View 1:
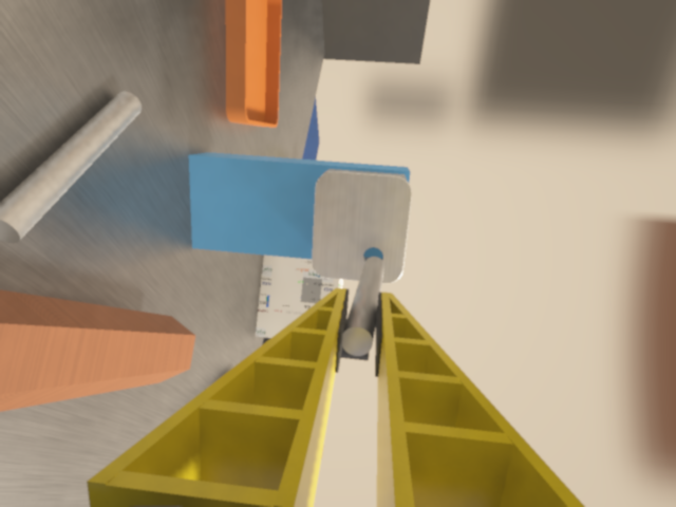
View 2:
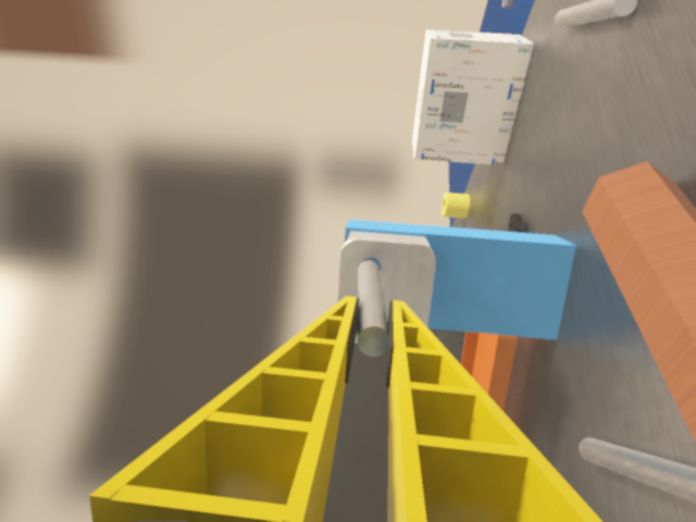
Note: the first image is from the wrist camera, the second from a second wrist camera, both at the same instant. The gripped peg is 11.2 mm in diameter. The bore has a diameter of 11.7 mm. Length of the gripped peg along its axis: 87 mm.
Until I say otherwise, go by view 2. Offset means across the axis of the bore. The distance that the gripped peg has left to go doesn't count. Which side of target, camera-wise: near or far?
Near.

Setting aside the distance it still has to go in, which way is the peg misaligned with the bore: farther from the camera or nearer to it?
Nearer

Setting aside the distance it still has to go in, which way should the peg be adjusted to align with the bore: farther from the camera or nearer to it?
Farther

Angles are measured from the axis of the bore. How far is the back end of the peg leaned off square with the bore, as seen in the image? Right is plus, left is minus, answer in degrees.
2.8°

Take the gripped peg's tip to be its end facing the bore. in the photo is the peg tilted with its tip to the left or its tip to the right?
left

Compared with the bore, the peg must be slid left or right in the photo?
Right

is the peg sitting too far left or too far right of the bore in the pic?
too far left
